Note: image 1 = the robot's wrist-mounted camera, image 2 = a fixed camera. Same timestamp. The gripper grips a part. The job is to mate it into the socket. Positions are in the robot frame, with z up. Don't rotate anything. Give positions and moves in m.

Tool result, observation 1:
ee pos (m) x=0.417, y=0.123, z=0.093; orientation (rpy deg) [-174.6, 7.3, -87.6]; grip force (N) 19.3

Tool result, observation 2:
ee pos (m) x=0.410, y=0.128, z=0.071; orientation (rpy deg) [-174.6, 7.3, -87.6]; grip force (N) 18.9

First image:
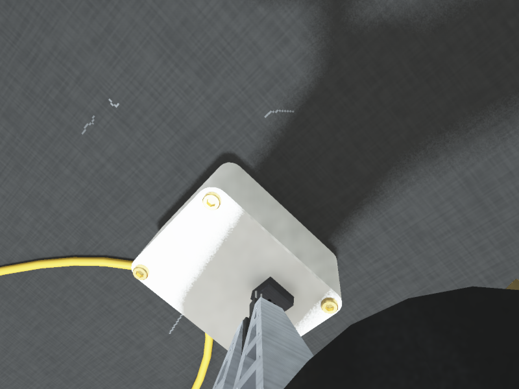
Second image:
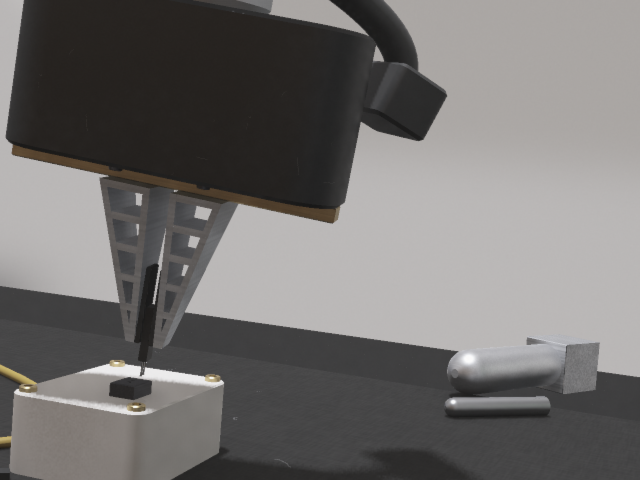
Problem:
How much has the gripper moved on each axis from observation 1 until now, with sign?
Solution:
x=-0.007, y=0.005, z=-0.022
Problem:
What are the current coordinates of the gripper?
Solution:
x=0.410, y=0.128, z=0.071
